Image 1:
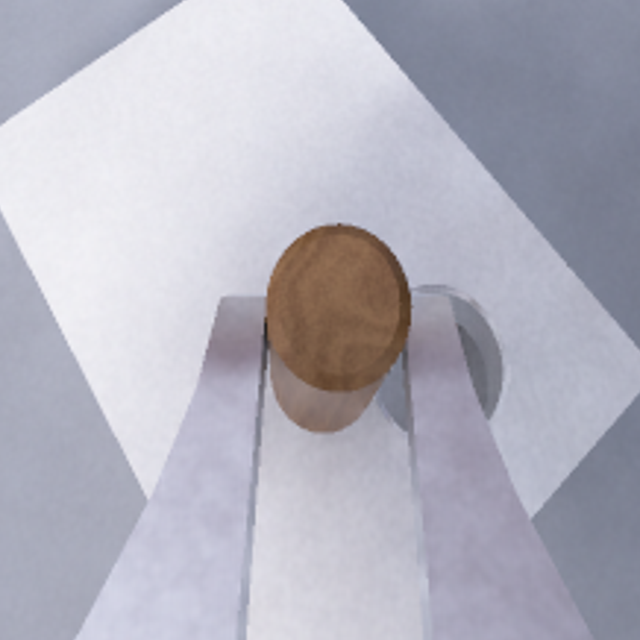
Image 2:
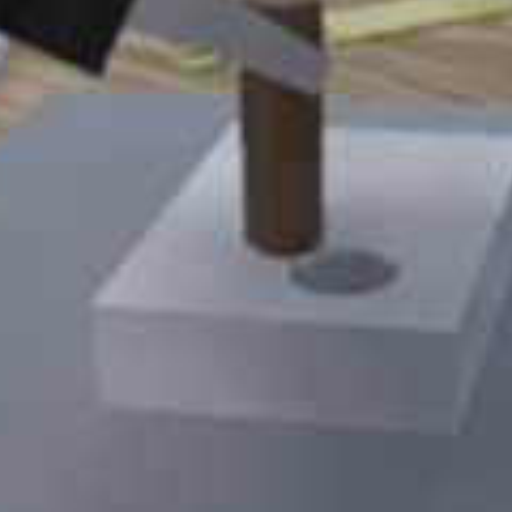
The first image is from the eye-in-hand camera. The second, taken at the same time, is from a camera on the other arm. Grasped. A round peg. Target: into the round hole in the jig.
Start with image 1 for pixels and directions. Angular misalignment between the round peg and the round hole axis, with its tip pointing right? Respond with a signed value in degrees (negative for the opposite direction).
-2
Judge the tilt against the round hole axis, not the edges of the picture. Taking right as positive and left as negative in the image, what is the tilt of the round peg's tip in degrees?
-2°
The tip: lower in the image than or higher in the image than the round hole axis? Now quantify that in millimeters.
0 mm
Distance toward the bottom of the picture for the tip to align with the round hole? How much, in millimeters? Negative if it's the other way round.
0
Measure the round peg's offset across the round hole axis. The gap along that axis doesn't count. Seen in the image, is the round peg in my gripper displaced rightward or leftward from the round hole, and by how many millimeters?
Leftward, 13 mm
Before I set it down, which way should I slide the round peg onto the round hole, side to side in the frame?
Right
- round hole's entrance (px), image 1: [438, 363]
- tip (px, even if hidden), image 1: [323, 368]
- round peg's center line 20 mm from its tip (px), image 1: [331, 336]
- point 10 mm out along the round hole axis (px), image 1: [447, 349]
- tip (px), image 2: [284, 242]
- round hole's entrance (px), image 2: [342, 271]
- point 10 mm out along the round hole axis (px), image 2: [340, 203]
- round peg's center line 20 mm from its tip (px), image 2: [281, 110]
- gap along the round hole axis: 0 mm
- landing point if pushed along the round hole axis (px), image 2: [284, 244]
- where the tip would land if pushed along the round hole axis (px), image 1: [323, 368]
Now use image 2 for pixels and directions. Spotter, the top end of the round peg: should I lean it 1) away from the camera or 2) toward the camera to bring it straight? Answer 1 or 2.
1
